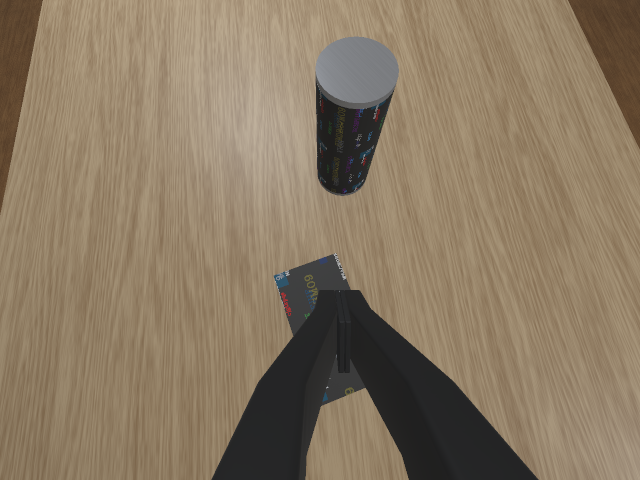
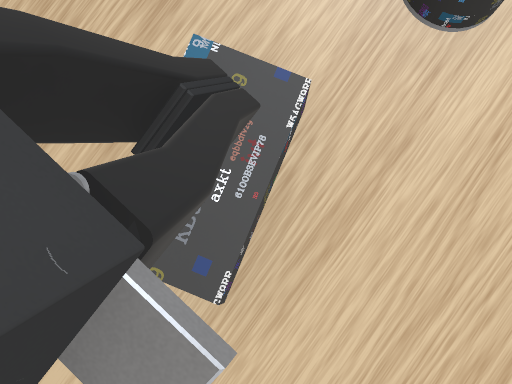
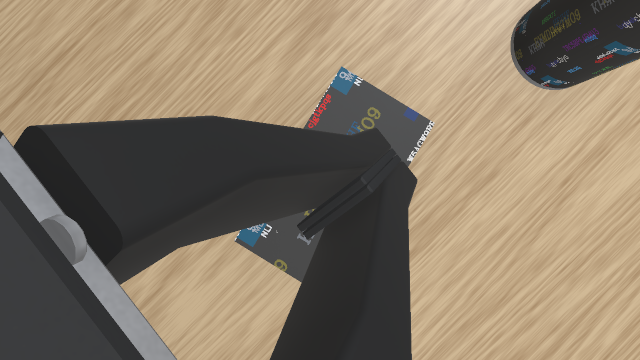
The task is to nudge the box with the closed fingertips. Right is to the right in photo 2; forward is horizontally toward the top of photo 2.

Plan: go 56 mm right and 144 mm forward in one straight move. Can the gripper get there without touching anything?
Yes.
